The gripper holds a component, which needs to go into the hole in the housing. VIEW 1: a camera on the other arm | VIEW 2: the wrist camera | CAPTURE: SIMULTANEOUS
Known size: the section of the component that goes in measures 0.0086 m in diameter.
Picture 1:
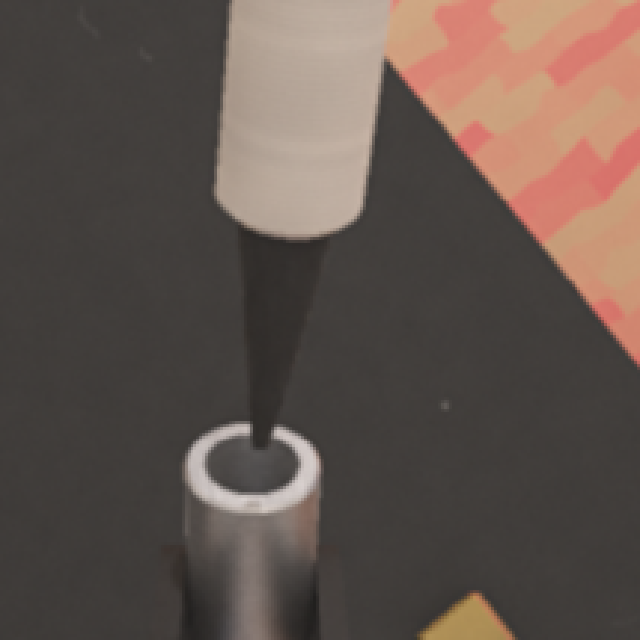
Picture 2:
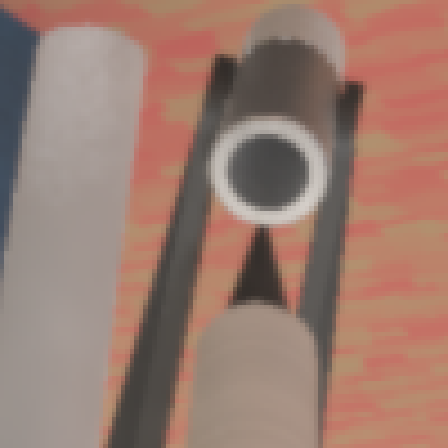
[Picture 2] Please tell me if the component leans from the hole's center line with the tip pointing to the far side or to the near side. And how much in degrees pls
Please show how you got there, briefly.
Tip at [262, 231]
30 mm back along its center line: [255, 372]
If it were straight, that would be at [234, 362]
The difference has a component of 5.5 px to the far side
At about 8.99 px/mm, that's 5.5 / 8.99 = 0.6 mm
Its tail end leans asin(0.6 / 30) = 1° that way, so its tip points to the near side
So: near side, 1°
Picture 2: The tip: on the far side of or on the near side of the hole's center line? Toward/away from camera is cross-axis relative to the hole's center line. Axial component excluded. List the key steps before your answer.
Picture 2: tip at [262, 231], hole at [268, 172]
Picture 1: tip at [260, 444], hole at [252, 463]
Let g be the gap along the axis, d the offset away from picture 2's camera, and s the offset to the right in picture 2
s ≈ 0.7 mm
In picture 2 it looks 6.5 mm out along the axis: 0.4 g + 0.92 d = 6.5
In picture 1 it looks 1.8 mm out along the axis: 0.75 g - 0.66 d = 1.8
Solving: g = 6.2 mm, d = 4.4 mm
So: far side
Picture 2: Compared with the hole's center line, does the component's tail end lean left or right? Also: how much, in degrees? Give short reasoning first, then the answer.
Tip at [262, 231]
30 mm back along its center line: [255, 372]
If it were straight, that would be at [234, 362]
The difference has a component of 22.5 px right
At about 10.38 px/mm, that's 22.5 / 10.38 = 2.2 mm
Its tail end leans asin(2.2 / 30) = 4° that way, so its tip points left
So: right, 4°
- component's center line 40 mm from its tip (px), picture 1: [306, 49]
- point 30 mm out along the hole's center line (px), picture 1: [256, 198]
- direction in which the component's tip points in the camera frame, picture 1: [-0.08, 0.88, 0.47]
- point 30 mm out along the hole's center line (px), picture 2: [241, 292]
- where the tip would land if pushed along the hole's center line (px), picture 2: [266, 208]
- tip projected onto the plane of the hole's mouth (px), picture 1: [259, 493]
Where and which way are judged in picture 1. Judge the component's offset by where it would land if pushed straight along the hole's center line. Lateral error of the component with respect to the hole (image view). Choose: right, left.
Right
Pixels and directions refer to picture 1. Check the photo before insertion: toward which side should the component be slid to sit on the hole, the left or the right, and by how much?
The left, 0.7 mm
